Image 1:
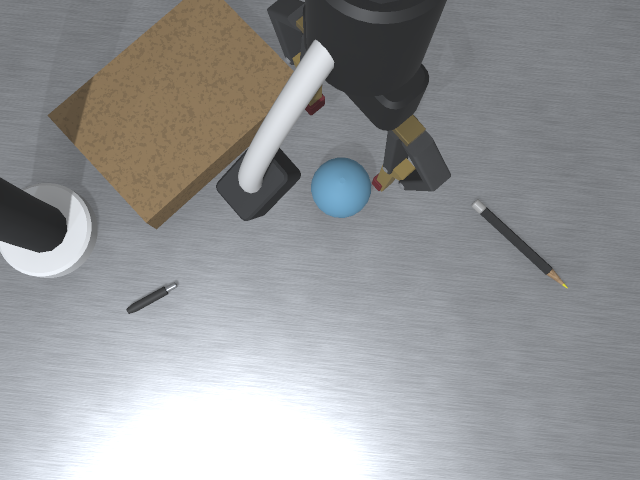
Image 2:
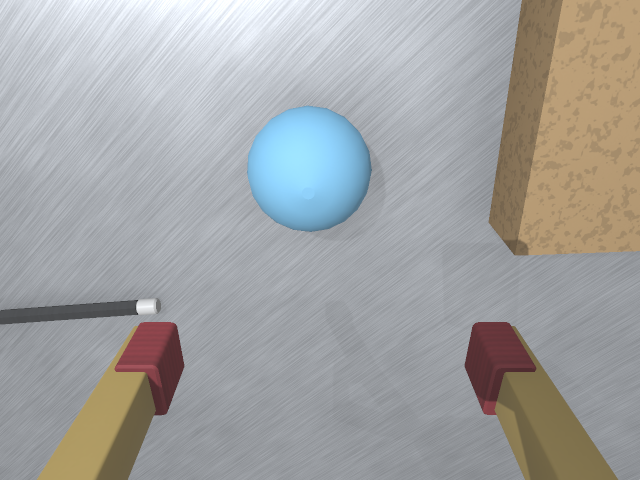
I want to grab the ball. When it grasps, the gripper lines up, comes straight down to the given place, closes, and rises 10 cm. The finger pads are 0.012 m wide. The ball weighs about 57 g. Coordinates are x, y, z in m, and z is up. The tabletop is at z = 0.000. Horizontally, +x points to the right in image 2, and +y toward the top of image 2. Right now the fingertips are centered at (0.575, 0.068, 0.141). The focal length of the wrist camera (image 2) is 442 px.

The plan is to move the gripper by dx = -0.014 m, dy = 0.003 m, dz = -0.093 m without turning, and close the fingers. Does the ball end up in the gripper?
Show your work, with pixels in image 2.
Open fingertips: (207, 190) and (369, 191)
Their height above the table: 0.048 m
Way in: clear.
The fingers overlap it by 0.009 m from their tips.
They meet a corner or a slope.
That's too steep for friction to hold.
Answer: No
